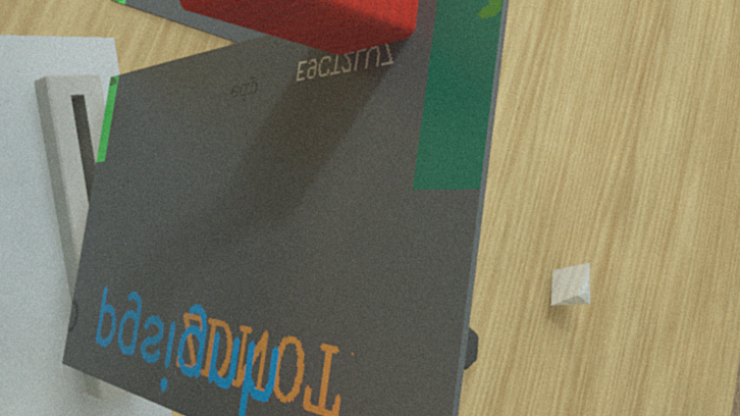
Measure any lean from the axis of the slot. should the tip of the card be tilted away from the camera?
yes

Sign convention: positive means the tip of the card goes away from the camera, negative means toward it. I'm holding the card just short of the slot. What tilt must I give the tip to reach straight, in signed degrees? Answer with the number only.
3

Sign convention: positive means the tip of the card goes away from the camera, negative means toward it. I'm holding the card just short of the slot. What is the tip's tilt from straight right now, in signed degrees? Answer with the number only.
-3

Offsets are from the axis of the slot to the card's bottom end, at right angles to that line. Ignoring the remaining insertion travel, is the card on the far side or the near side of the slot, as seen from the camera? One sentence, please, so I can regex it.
It is on the near side.

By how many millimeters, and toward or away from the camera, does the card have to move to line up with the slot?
4.4 mm away from the camera.

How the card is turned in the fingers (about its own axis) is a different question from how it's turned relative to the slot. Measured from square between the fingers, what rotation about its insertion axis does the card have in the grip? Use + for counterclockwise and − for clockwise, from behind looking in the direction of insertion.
-8°

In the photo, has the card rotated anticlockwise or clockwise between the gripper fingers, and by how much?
It has rotated 8° clockwise between the fingers.

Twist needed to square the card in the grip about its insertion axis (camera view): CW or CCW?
CCW

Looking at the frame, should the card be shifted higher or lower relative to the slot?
Lower

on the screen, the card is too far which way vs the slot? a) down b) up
b

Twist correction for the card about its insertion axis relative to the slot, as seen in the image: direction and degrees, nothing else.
counterclockwise 19°
